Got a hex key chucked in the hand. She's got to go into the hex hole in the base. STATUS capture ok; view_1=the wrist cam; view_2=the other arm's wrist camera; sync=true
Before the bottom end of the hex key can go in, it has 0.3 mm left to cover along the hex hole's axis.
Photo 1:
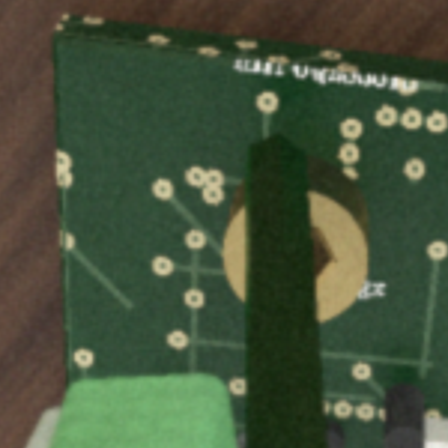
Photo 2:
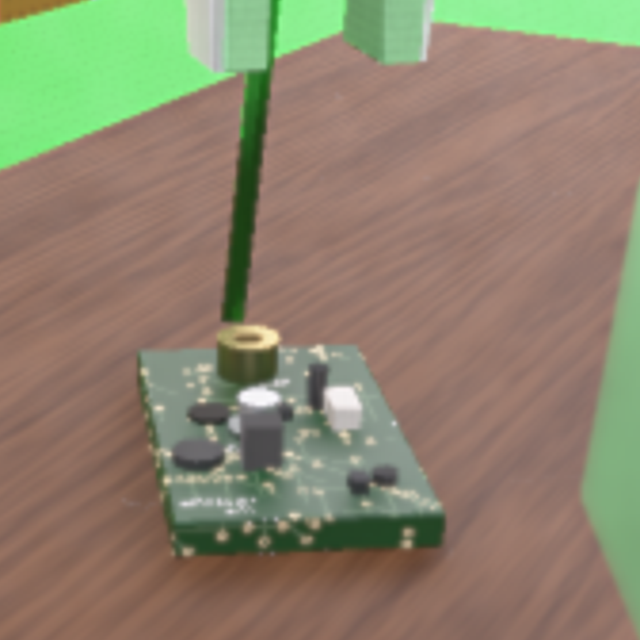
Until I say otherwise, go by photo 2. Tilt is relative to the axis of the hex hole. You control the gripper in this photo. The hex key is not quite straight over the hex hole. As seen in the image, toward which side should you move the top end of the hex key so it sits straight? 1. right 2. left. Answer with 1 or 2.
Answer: 2
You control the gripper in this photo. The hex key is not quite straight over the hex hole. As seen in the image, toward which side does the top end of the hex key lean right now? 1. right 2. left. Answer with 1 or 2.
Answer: 1
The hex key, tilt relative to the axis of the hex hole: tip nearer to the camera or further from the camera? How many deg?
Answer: 0 deg
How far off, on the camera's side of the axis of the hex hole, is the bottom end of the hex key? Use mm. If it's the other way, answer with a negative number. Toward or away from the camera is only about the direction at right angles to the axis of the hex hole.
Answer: -6.5
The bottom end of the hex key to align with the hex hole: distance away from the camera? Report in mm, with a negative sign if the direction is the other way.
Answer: -6.5
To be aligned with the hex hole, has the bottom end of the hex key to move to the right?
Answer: yes
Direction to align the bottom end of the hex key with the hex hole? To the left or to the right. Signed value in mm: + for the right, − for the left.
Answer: 2.7
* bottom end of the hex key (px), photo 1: [275, 163]
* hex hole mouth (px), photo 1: [295, 259]
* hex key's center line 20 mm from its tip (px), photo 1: [280, 300]
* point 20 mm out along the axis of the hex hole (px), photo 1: [279, 402]
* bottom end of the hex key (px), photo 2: [232, 320]
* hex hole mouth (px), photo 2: [248, 337]
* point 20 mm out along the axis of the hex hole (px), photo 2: [252, 218]
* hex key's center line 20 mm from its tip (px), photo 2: [244, 204]
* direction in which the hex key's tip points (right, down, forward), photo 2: [-0.07, 0.88, 0.47]
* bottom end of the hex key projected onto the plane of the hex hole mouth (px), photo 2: [232, 322]
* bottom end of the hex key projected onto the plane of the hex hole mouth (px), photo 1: [276, 161]
